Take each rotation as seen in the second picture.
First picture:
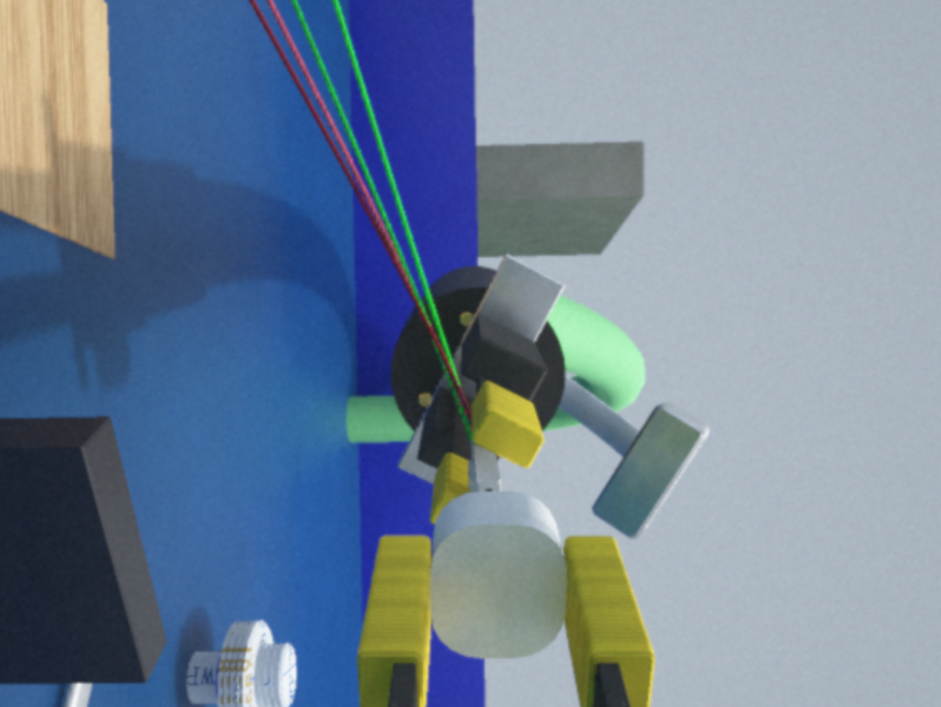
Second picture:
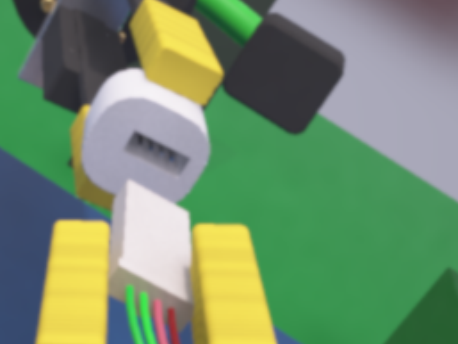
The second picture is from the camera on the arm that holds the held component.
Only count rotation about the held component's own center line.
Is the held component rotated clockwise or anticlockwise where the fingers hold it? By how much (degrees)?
Clockwise, 30°
